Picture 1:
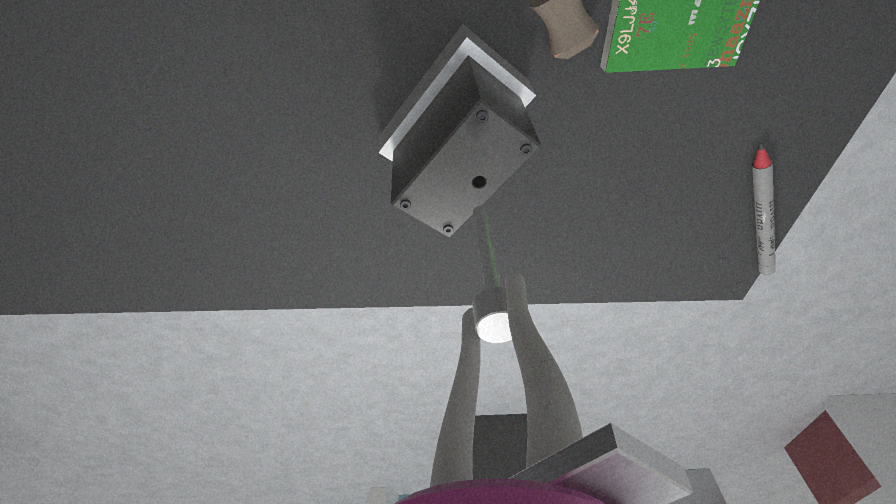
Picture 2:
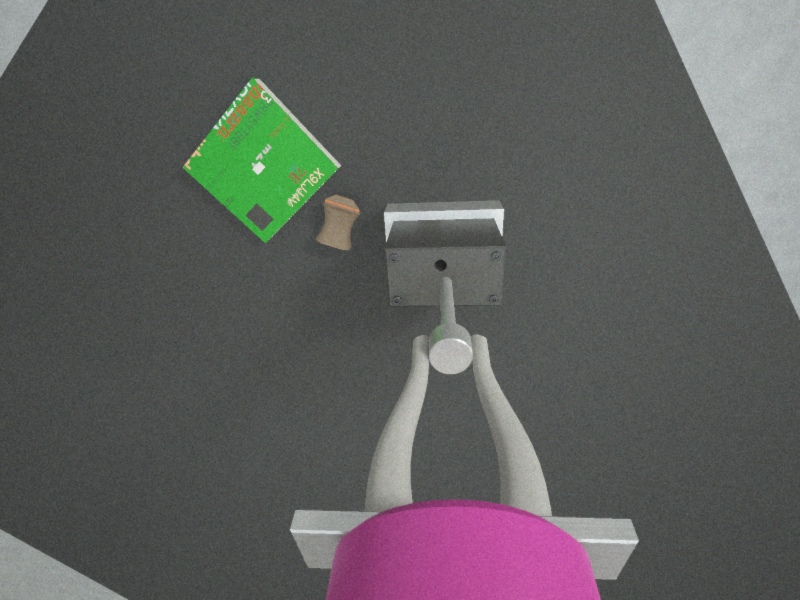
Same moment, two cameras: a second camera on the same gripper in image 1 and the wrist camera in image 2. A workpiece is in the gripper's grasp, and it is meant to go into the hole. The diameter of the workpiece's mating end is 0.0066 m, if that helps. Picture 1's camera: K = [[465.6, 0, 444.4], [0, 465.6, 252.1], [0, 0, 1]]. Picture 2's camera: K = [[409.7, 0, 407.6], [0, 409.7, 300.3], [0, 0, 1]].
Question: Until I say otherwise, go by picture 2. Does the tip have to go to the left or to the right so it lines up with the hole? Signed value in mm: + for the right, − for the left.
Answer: -3
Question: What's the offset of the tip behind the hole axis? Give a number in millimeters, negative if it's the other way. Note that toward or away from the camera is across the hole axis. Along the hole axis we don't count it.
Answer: 1
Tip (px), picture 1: (479, 211)
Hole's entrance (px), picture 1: (479, 182)
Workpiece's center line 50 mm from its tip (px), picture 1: (493, 289)
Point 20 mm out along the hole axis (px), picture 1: (484, 205)
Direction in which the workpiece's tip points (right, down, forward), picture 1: [-0.05, -0.67, 0.74]
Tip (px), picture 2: (445, 282)
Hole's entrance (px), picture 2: (440, 265)
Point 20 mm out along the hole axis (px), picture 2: (440, 279)
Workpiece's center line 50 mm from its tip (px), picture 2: (449, 331)
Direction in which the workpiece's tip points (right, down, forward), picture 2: [0.05, -0.47, 0.88]
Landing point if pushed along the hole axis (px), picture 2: (445, 266)
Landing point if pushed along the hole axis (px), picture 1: (474, 185)
